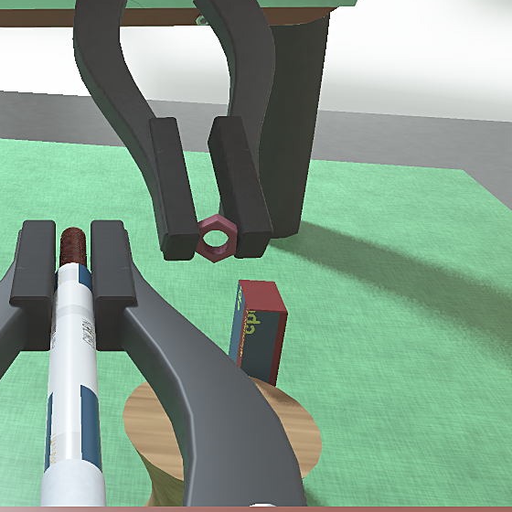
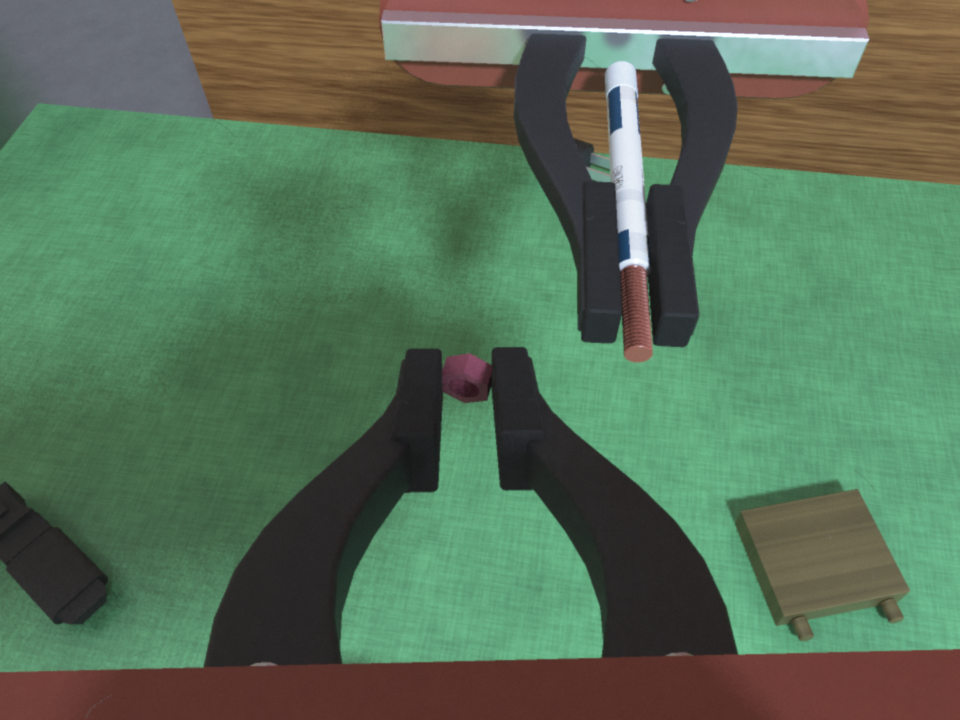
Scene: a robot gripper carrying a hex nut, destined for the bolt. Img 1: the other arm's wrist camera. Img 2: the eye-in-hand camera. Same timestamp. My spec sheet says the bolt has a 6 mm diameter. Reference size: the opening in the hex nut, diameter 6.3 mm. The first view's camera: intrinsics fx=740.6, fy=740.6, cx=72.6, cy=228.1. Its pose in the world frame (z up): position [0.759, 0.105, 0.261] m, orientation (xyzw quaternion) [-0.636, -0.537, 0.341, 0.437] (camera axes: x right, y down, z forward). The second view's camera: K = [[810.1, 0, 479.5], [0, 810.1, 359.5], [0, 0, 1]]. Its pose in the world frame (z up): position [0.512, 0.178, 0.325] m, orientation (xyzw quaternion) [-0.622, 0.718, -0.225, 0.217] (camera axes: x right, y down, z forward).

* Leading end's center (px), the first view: [215, 242]
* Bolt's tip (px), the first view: [73, 238]
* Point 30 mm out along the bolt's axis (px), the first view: [73, 195]
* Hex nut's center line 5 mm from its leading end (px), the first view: [215, 234]
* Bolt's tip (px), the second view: [638, 354]
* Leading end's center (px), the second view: [470, 368]
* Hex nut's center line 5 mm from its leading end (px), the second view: [464, 388]
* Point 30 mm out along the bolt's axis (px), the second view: [647, 489]
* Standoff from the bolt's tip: 3.6 mm
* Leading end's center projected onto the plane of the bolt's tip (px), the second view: [471, 353]
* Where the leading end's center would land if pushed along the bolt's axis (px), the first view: [218, 248]
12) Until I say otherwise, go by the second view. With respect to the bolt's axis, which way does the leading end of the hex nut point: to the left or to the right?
Right
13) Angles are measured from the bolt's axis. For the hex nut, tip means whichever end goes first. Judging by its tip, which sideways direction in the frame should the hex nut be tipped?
Left
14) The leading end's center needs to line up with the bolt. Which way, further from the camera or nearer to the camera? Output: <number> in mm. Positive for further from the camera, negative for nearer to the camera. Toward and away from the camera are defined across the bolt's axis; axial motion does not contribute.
-0.2
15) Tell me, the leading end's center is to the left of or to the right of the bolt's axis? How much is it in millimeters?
34.0 mm left
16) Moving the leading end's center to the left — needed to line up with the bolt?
No
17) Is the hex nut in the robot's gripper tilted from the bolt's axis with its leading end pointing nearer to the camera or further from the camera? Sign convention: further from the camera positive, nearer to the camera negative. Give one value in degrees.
+1
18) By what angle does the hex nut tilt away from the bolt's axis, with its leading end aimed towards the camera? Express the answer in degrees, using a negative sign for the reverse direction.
-1
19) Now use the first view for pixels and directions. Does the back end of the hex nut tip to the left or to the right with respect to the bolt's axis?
Right
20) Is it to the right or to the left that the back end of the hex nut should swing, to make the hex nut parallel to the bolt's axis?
Left
